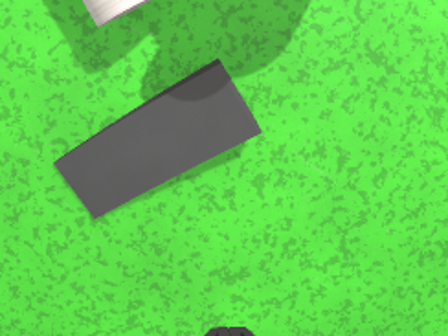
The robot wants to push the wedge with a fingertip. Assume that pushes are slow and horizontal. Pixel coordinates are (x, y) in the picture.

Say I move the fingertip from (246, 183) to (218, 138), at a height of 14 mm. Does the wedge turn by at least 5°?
Yes.

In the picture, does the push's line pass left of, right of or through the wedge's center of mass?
Right of it

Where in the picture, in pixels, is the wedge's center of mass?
(173, 131)

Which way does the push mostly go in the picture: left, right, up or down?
up
